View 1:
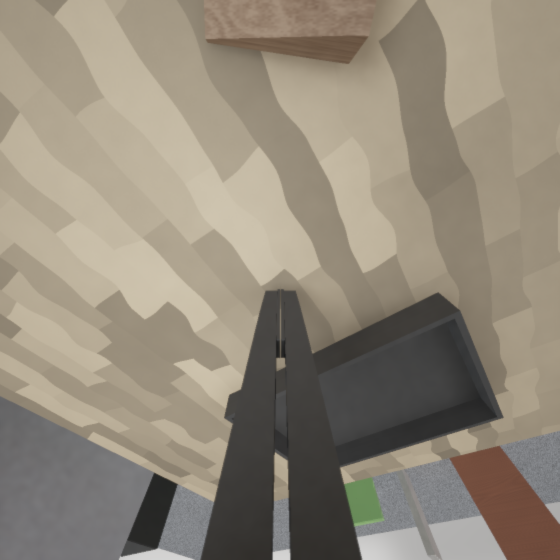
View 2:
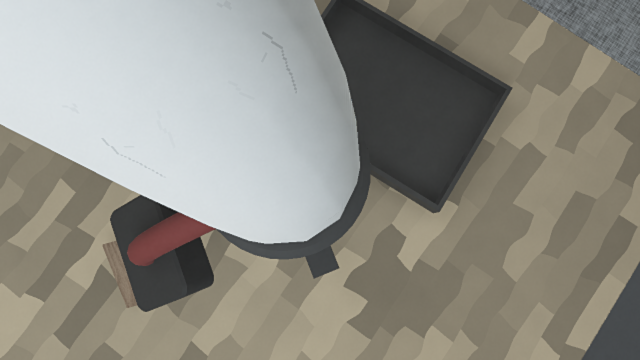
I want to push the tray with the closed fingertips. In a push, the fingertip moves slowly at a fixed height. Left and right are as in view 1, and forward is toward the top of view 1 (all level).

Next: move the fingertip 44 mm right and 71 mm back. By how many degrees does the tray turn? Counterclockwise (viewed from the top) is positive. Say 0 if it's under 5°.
0
